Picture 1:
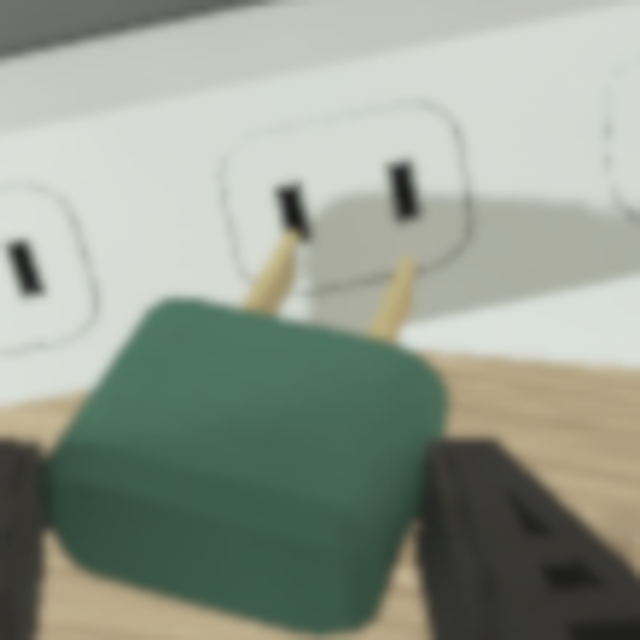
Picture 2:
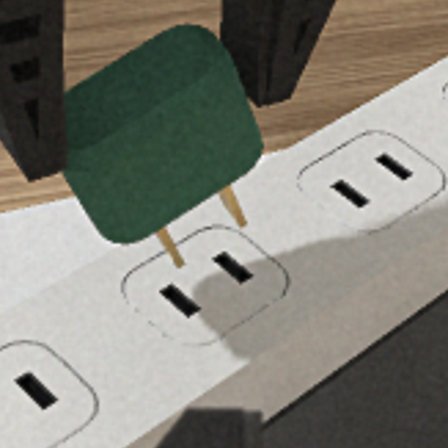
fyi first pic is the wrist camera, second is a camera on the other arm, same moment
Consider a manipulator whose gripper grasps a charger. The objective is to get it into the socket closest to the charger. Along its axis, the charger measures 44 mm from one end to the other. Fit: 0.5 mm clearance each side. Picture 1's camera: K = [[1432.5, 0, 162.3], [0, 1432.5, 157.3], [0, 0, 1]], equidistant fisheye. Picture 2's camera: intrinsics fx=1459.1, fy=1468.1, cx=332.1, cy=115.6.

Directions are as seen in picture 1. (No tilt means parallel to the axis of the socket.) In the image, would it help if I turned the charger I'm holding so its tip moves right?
No
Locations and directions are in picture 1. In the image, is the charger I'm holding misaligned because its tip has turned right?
Yes
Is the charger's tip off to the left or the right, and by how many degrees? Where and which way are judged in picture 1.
The right, 23°
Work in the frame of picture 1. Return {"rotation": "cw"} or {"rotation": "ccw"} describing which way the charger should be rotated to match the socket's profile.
{"rotation": "ccw"}
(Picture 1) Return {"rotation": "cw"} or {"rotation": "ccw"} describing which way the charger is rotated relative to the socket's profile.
{"rotation": "cw"}
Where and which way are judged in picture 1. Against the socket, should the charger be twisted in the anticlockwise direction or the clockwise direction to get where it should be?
anticlockwise
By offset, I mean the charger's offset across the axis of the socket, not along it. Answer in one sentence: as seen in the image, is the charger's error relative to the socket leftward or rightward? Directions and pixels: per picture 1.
Its error is leftward.
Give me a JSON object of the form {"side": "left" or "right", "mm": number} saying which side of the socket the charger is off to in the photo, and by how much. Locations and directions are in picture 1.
{"side": "left", "mm": 2}
